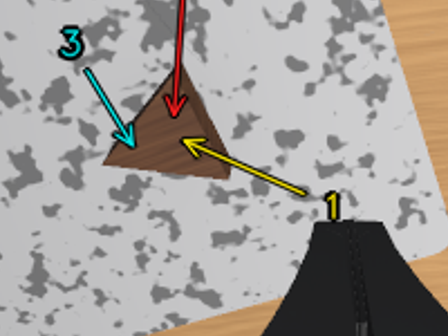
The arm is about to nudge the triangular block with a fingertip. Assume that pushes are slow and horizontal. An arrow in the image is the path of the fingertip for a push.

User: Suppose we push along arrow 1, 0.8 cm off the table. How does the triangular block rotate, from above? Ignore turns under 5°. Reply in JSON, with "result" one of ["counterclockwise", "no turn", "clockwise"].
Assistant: {"result": "clockwise"}
